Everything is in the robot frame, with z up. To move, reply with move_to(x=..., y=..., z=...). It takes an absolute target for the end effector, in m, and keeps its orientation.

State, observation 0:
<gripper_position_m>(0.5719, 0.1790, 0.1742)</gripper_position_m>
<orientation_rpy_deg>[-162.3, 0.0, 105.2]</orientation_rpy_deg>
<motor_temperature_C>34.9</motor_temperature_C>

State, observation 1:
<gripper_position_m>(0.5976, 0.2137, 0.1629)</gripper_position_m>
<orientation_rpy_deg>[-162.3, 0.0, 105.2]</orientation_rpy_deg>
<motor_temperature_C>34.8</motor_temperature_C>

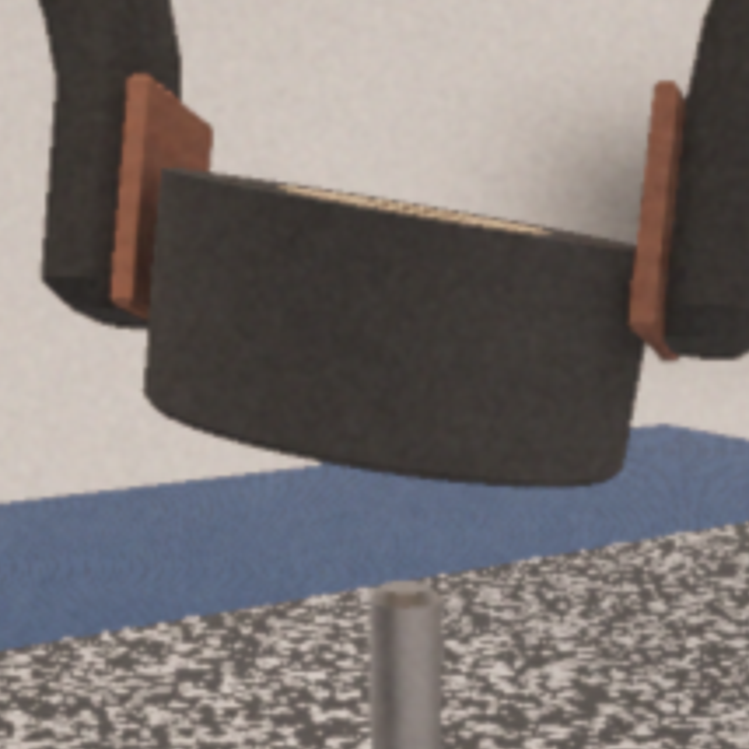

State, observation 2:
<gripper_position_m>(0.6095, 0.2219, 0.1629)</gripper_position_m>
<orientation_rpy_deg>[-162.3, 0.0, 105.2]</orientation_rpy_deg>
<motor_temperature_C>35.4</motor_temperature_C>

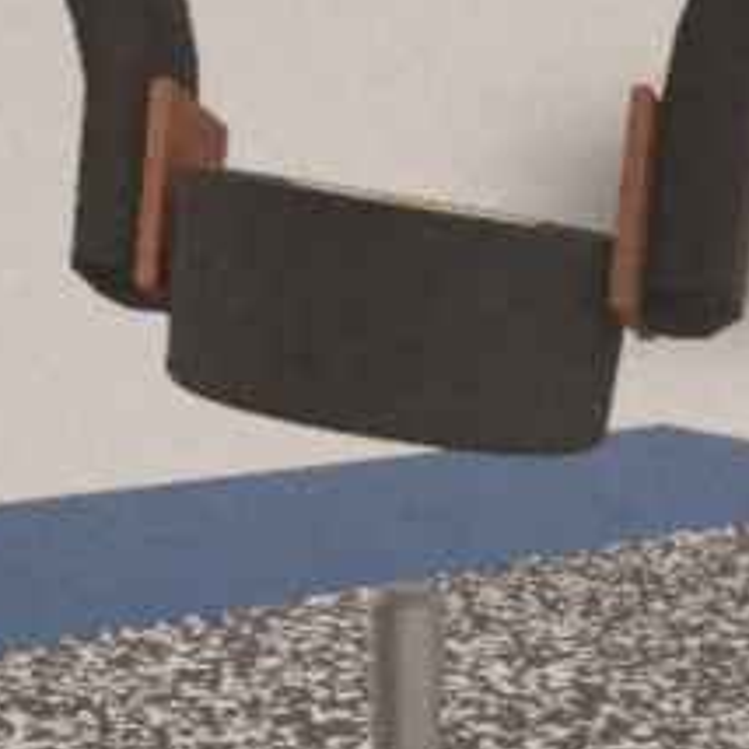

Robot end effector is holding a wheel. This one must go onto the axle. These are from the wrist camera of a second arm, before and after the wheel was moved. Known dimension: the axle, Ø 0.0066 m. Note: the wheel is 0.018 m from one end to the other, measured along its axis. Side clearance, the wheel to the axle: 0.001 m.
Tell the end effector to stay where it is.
move_to(x=0.6095, y=0.2219, z=0.1629)
